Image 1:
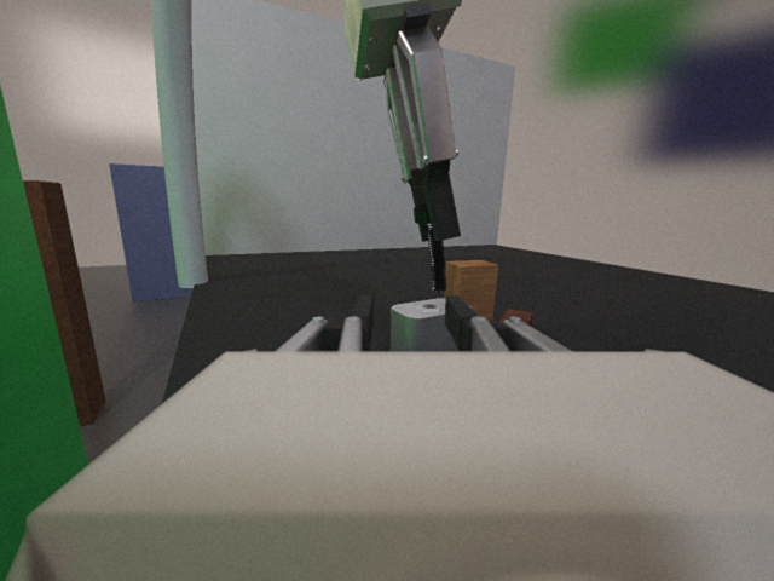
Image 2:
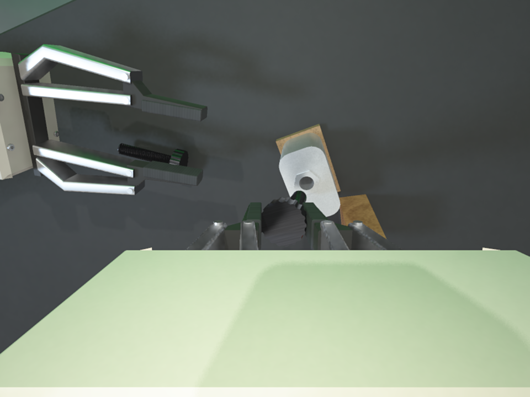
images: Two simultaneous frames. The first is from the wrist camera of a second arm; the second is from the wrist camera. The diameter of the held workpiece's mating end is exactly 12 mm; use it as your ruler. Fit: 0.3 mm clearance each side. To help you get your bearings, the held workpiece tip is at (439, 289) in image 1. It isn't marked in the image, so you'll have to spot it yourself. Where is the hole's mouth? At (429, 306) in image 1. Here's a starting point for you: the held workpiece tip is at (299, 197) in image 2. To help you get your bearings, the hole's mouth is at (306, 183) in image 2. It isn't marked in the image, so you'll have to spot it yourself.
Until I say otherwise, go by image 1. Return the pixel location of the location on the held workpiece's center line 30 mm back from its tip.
(436, 254)
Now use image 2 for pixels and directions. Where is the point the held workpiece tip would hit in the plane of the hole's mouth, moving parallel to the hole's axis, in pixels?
(299, 189)
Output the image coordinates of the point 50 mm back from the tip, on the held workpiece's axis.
(287, 215)
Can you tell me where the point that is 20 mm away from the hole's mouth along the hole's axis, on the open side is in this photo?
(306, 193)
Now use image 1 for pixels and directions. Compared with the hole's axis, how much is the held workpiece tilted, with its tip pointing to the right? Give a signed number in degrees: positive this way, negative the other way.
+8
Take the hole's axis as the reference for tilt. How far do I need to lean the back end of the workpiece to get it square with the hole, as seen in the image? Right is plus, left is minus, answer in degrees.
8°
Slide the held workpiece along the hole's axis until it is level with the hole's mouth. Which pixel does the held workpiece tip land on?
(438, 308)
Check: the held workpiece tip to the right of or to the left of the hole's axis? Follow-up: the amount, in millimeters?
Right, 7 mm
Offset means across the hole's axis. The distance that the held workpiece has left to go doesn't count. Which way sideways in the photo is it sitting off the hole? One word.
right
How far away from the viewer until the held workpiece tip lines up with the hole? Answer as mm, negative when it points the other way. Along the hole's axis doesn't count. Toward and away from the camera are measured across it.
+3
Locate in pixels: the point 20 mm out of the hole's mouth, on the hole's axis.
(430, 283)
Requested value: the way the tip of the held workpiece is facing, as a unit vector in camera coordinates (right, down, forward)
[0.13, 0.90, 0.42]
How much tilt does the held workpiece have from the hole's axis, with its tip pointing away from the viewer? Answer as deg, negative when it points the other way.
+12
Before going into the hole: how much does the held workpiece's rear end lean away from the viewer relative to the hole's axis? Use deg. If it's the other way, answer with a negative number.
-12
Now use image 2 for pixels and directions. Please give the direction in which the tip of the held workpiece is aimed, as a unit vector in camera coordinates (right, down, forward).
[0.27, -0.24, 0.93]
